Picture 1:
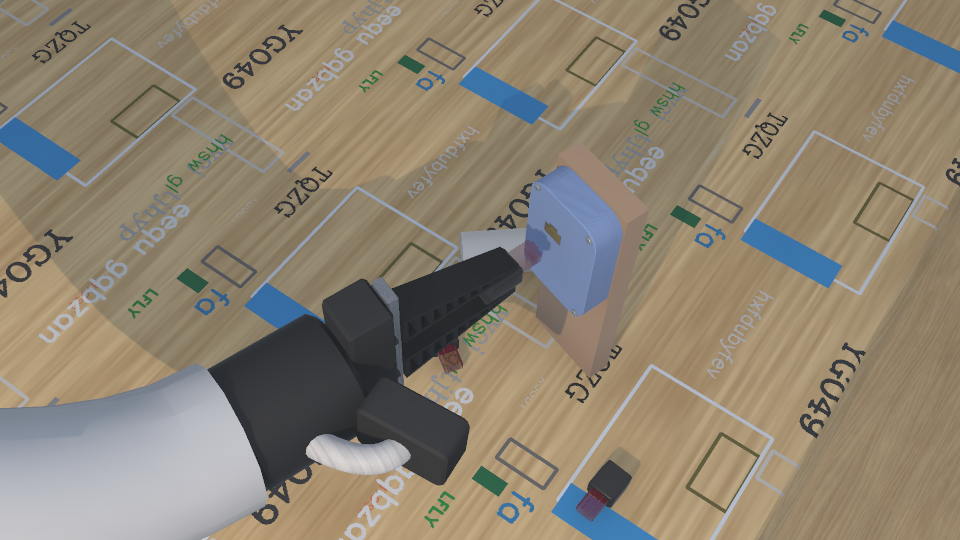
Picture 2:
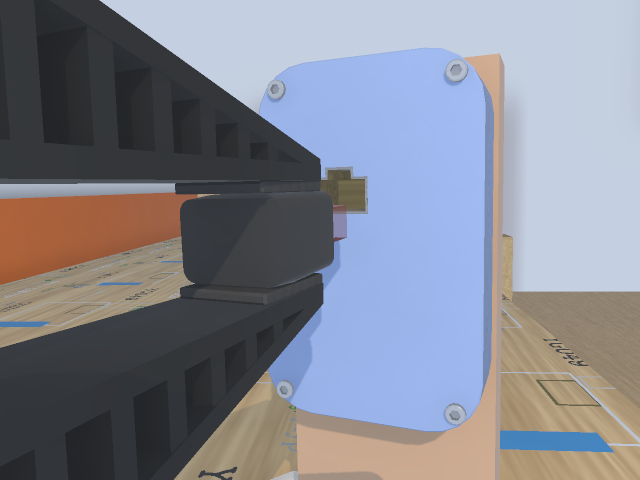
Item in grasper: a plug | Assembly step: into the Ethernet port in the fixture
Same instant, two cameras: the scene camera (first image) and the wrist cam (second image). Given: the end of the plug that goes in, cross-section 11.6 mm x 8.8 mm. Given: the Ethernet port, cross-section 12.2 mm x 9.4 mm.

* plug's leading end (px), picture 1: (534, 249)
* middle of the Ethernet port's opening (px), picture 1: (552, 233)
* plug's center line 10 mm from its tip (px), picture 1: (520, 259)
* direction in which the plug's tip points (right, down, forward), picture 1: [0.79, -0.51, 0.33]
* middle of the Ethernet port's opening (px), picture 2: (339, 195)
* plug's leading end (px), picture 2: (320, 221)
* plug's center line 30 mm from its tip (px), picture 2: (245, 238)
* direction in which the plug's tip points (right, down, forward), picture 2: [0.40, -0.12, 0.91]
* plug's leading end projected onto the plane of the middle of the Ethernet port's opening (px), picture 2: (341, 217)
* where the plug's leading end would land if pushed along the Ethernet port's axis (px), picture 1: (552, 238)

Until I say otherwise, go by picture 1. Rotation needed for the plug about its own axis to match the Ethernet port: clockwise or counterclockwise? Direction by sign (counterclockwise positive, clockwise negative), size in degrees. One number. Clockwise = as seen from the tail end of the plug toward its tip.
0

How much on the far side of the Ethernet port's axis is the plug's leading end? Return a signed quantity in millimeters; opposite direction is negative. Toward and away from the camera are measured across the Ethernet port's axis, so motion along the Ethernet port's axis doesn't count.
4.3
